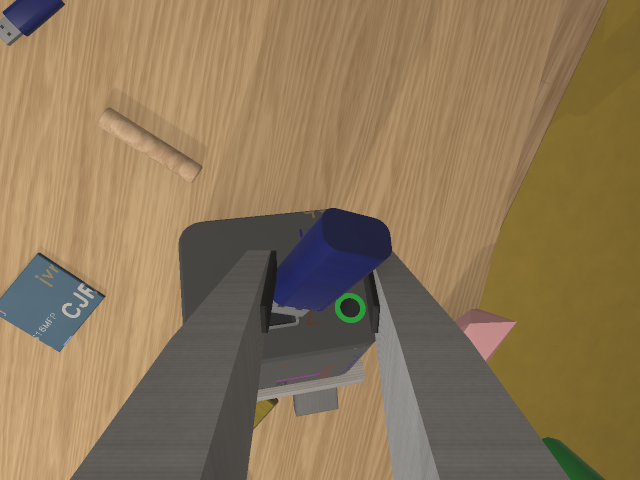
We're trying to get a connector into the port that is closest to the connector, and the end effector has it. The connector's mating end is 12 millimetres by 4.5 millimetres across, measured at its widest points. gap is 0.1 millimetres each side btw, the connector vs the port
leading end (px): [283, 306]
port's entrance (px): [277, 318]
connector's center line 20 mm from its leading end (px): [311, 278]
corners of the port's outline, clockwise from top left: [258, 314], [294, 309], [296, 322], [260, 327]
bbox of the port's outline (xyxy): [258, 309, 296, 327]
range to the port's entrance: 15.5 cm
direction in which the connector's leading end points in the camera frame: [-0.42, 0.47, 0.78]
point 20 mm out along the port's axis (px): [279, 298]
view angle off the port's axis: 17°
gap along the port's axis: 24.4 mm
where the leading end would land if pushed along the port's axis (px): [279, 330]

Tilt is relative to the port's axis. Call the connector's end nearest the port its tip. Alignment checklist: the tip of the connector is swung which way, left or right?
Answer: left

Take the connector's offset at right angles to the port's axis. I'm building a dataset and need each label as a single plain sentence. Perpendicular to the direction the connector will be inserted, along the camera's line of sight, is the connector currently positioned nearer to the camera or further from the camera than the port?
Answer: It is positioned nearer to the camera.

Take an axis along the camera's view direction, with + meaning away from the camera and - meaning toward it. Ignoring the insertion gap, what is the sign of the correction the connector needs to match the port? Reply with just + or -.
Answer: +

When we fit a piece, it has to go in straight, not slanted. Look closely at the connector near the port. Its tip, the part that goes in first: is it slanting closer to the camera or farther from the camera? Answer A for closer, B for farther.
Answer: A

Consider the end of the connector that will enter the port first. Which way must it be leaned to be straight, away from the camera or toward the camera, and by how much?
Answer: Away from the camera, 5°

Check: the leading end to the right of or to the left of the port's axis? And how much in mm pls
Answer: 1.3 mm right

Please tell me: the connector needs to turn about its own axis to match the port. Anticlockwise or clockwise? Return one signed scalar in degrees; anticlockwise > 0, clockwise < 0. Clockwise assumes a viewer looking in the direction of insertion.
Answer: 11
